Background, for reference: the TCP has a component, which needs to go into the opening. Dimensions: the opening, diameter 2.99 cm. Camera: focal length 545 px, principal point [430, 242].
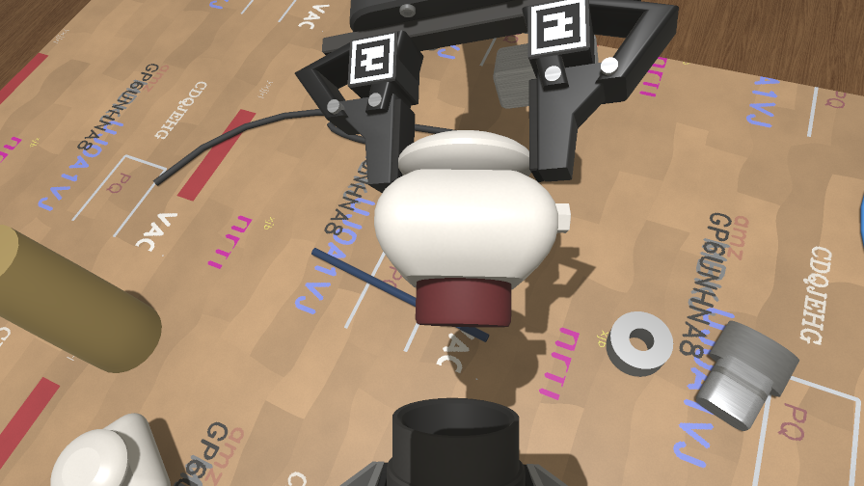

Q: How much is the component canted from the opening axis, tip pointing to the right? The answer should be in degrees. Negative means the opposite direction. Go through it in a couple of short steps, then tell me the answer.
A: Tip at [462, 325]
50 mm back along its center line: [465, 159]
If it were straight, that would be at [463, 151]
The difference has a component of 2.7 px to the right
At about 3.39 px/mm, that's 2.7 / 3.39 = 0.8 mm
Its back end leans asin(0.8 / 50) = 1° that way, so its tip points to the left
So: -1
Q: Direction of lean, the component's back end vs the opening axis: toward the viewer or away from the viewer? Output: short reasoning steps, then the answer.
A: If it were straight, the component would be seen about 82° from end-on
It's seen about 92° from end-on
Its back end leans 92 - 82 = 10° away from the viewer, so its tip points toward the viewer
So: away
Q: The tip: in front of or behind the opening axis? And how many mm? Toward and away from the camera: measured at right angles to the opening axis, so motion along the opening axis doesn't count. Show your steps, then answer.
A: Tip at [462, 325], opening at [455, 415]
Gap along the axis ≈ 23.6 mm
Pushed straight in, it lands at [462, 407]
Its miss has a component of 7.8 px away from the viewer
Scale that way ≈ 1.09 px/mm
Offset = 7.8 / 1.09 = 7.2 mm
So: 7.2 mm behind
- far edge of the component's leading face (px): [462, 326]
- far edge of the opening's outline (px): [455, 400]
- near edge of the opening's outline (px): [455, 434]
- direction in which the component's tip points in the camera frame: [-0.03, 0.98, -0.18]
